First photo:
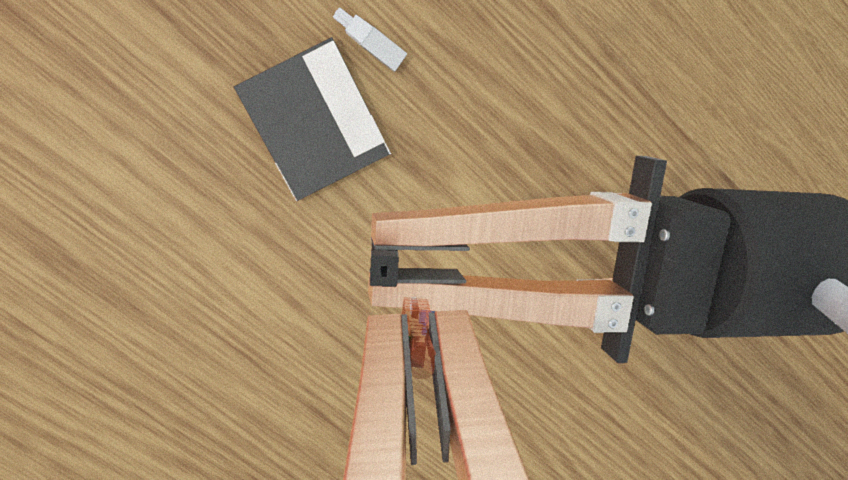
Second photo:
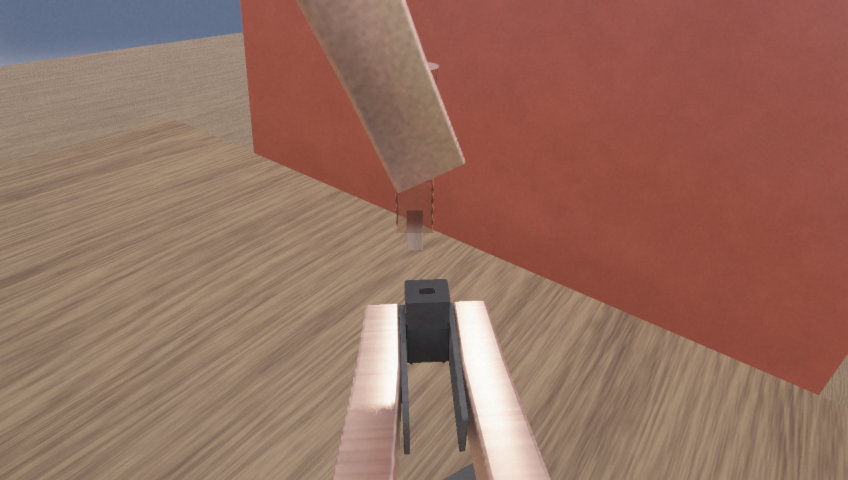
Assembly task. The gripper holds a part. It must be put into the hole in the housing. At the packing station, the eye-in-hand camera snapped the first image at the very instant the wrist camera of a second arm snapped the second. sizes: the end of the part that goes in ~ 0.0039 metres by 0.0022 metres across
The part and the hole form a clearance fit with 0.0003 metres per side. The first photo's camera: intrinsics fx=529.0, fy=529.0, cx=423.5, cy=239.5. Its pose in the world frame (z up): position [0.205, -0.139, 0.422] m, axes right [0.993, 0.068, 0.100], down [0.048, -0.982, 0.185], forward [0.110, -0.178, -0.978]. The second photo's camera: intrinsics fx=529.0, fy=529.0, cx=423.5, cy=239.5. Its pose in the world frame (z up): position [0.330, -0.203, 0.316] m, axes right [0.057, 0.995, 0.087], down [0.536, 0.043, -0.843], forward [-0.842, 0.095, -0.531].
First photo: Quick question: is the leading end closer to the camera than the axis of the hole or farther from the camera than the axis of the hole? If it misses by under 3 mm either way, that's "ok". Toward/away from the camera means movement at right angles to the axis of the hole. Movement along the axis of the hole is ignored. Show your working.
The first photo: leading end at [413, 302], hole at [384, 271]
The second photo: leading end at [414, 247], hole at [426, 290]
Let g be the gap along the axis, d the offset away from the first photo's camera, and s the offset to the right in the first photo
s ≈ 9.7 mm
In the first photo it looks 10.9 mm out along the axis: 0.33 g + 0.94 d - 0.07 s = 10.9
In the second photo it looks 10.4 mm out along the axis: 0.8 g - 0.12 d - 0.59 s = 10.4
Solving: g = 20.9 mm, d = 5.0 mm
Final answer: Farther

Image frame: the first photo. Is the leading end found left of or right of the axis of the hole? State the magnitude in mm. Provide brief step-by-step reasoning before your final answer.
Leading end at [413, 302], hole at [384, 271]
Gap along the axis ≈ 20.9 mm
Pushed straight in, it lands at [410, 281]
Its miss has a component of 25.2 px right
Scale that way ≈ 2.6 px/mm
Offset = 25.2 / 2.6 = 9.7 mm
Final answer: 9.7 mm right

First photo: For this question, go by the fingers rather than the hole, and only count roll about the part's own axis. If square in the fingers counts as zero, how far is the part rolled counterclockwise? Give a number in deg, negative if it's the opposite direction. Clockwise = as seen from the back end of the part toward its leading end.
-9
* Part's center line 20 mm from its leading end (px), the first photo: [417, 326]
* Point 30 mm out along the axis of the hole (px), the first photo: [384, 301]
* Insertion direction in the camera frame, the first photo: [-0.08, -0.27, 0.96]
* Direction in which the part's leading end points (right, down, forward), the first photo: [-0.08, -0.27, 0.96]
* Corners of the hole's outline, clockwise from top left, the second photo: [418, 288], [434, 287], [435, 293], [419, 293]
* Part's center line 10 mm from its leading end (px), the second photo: [414, 211]
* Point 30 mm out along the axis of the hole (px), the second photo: [426, 194]
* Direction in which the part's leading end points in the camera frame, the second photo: [0.00, 0.85, 0.52]
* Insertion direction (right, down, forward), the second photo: [0.00, 0.85, 0.52]
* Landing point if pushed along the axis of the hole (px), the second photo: [415, 314]

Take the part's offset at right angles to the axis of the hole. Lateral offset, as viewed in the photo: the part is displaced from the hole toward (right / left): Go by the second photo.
Left

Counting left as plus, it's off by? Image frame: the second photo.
3.0 mm
